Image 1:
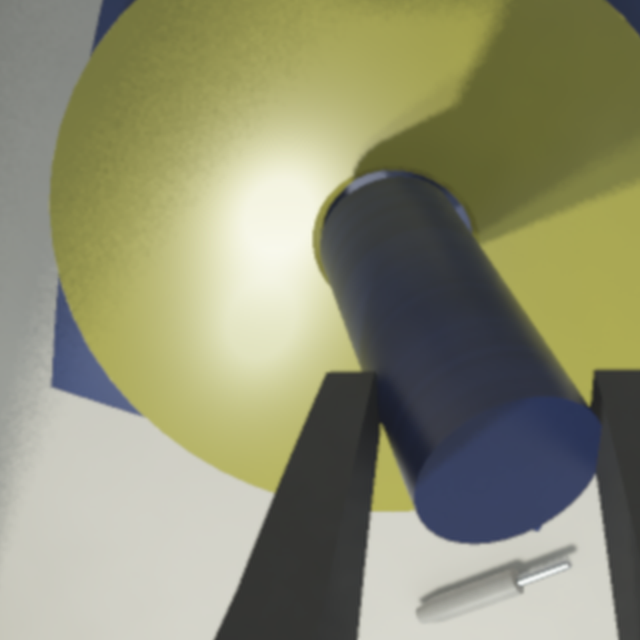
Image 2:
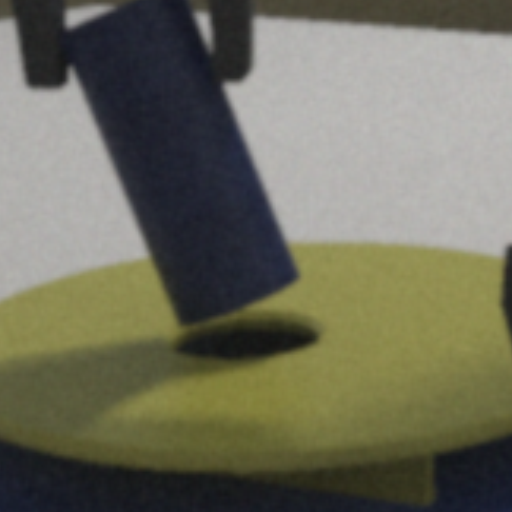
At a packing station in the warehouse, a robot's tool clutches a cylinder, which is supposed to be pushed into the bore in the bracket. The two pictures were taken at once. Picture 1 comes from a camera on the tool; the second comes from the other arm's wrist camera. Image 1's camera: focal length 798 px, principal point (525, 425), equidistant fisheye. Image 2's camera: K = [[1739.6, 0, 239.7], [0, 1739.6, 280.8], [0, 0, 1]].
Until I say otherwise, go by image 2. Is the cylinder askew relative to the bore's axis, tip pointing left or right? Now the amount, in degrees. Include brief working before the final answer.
Tip at (239, 300)
50 mm back along its center line: (140, 59)
If it were straight, that would be at (224, 43)
The difference has a component of 85.7 px left
At about 5.31 px/mm, that's 85.7 / 5.31 = 16.1 mm
Its rear end leans asin(16.1 / 50) = 19° that way, so its tip points right
Final answer: 19° right
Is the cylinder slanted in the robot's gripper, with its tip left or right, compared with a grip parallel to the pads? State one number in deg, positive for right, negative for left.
+20
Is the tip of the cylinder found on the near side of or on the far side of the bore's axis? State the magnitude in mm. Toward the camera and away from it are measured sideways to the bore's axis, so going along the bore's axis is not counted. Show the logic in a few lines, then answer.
Image 2: tip at (239, 300), bore at (244, 333)
Image 1: tip at (390, 241), bore at (395, 245)
Let g be the gap along the axis, d the offset away from image 2's camera, and s the offset to the right in image 2
s ≈ -0.7 mm
In image 2 it looks 6.4 mm out along the axis: 0.95 g + 0.3 d = 6.4
In image 1 it looks -0.6 mm out along the axis: 0.44 g + 0.83 d + 0.33 s = -0.6
Solving: g = 8.3 mm, d = -4.8 mm
Final answer: 4.8 mm to the near side
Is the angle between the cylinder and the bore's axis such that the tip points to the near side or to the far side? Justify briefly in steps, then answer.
If it were straight, the cylinder would be seen about 74° from end-on
It's seen about 83° from end-on
Its rear end leans 83 - 74 = 9° to the far side, so its tip points to the near side
Final answer: near side
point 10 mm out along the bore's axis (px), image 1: (389, 268)
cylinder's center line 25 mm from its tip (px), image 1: (429, 317)
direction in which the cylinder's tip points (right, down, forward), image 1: [-0.38, -0.65, 0.66]
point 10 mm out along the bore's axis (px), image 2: (242, 285)
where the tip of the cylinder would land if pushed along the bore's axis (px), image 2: (241, 341)
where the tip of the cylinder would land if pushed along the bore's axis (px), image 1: (394, 222)
